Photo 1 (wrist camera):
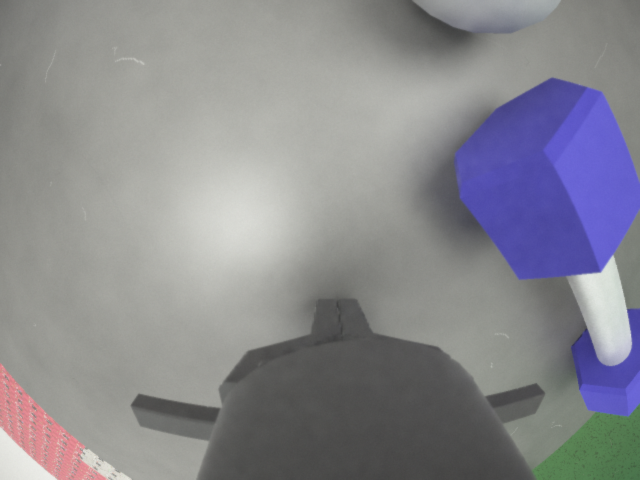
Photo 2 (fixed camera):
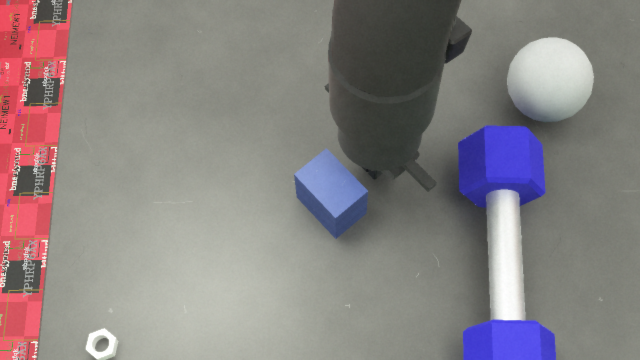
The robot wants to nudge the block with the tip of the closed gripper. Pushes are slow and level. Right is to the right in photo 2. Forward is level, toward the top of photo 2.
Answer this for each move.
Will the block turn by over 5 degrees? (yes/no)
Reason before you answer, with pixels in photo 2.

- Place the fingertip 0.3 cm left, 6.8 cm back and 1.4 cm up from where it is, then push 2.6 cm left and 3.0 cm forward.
Center of mass: (331, 194)
Path: (375, 242) to (339, 205)
The line of the push goes through the center of mass.
That leaves almost no lever to turn it.
Answer: no
